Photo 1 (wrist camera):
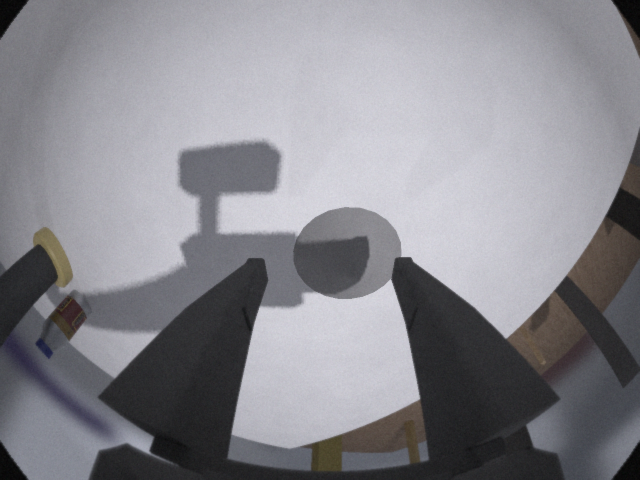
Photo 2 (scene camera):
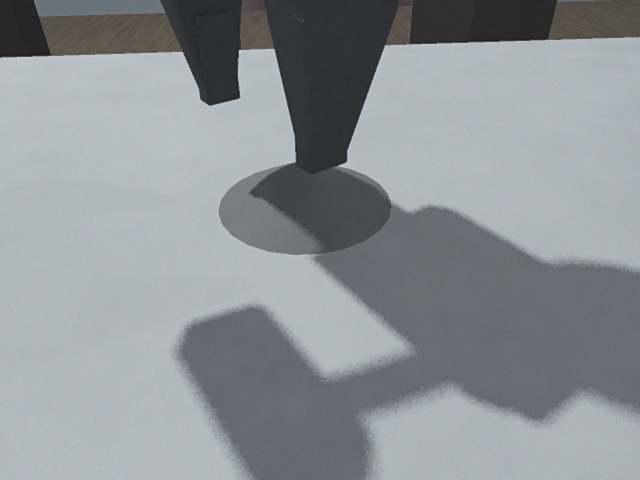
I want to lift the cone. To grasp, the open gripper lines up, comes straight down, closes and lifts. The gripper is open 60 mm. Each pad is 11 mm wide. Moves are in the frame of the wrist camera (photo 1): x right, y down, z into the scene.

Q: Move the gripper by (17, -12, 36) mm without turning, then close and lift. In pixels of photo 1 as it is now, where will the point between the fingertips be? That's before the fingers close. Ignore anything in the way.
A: (354, 243)

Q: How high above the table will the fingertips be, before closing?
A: 8 mm

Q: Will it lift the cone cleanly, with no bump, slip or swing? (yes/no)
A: no

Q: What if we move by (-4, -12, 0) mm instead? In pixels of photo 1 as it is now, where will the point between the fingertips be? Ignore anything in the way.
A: (321, 244)

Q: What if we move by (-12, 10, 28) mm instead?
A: (307, 281)

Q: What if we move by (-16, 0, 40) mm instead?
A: (301, 262)
